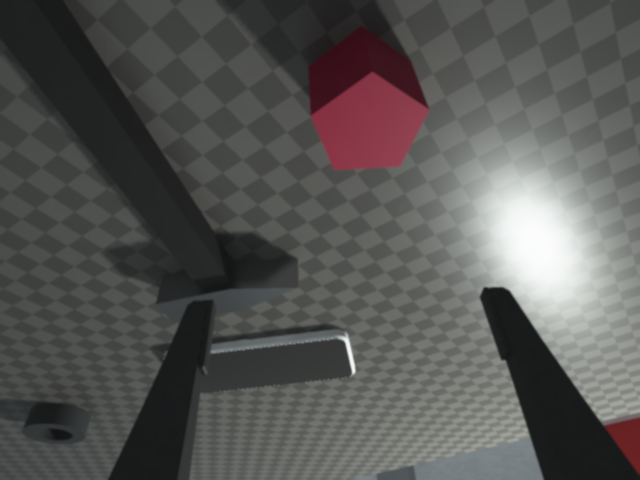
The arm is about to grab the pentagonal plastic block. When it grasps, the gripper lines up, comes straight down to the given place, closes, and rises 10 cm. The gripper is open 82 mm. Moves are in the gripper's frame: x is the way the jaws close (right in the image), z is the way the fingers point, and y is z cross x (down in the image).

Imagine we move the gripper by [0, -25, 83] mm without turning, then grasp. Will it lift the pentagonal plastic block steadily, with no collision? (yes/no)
yes
